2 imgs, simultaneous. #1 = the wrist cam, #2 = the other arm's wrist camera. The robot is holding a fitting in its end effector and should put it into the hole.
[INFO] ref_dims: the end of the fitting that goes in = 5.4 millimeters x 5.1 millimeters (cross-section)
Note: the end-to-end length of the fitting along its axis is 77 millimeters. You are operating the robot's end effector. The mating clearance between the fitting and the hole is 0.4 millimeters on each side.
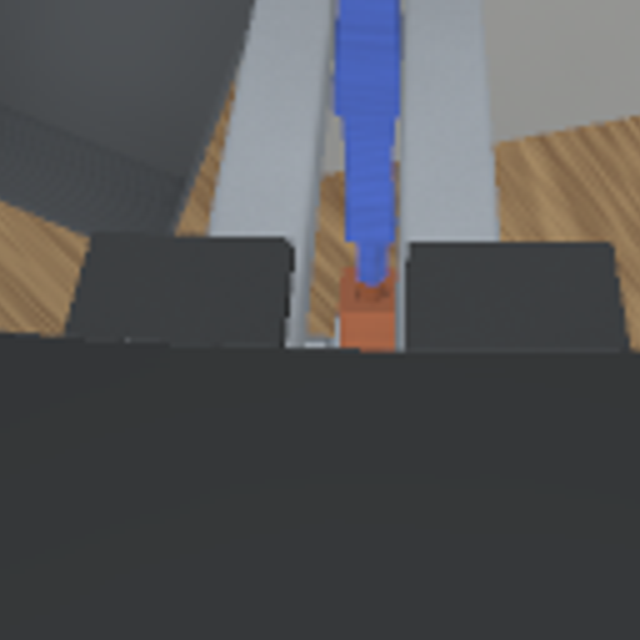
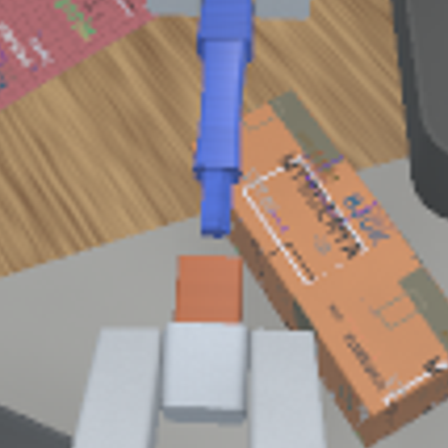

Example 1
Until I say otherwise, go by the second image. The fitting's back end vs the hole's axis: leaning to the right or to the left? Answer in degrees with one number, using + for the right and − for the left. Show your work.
Tip at (213, 232)
30 mm back along its center line: (223, 85)
If it were straight, that would be at (223, 85)
The difference has a component of 0.1 px to the left
At about 5.38 px/mm, that's 0.1 / 5.38 = 0.0 mm
Its back end leans asin(0.0 / 30) = 0° that way
Final answer: 0
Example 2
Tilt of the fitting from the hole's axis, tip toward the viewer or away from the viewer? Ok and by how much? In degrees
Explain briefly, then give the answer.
Tip at (213, 232)
30 mm back along its center line: (223, 85)
If it were straight, that would be at (223, 85)
The difference has a component of 0.1 px toward the viewer
At about 2.71 px/mm, that's 0.1 / 2.71 = 0.0 mm
Its back end leans asin(0.0 / 30) = 0° that way
Final answer: 0°
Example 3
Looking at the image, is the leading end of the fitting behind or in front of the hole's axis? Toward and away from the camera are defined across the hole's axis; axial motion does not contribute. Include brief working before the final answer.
The second image: tip at (213, 232), hole at (211, 266)
The first image: tip at (371, 275), hole at (371, 289)
Let g be the gap along the axis, d the offset away from the second image's camera, and s the offset to the right in the second image
s ≈ 0.0 mm
In the second image it looks 5.9 mm out along the axis: 0.94 g - 0.34 d = 5.9
In the first image it looks 2.4 mm out along the axis: 0.67 g + 0.74 d + 0.01 s = 2.4
Solving: g = 5.6 mm, d = -1.8 mm
Final answer: in front
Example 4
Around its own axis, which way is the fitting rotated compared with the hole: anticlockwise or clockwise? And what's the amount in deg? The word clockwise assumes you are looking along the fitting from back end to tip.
Unclear from this view: somewhere between 14° clockwise and 37° anticlockwise. I'd look again from closer, or from another side.
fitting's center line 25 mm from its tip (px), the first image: (369, 165)
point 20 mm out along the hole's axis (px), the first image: (370, 206)
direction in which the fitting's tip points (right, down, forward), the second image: [-0.04, 0.98, -0.21]
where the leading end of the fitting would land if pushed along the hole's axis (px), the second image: (212, 262)
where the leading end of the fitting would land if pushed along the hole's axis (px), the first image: (371, 297)
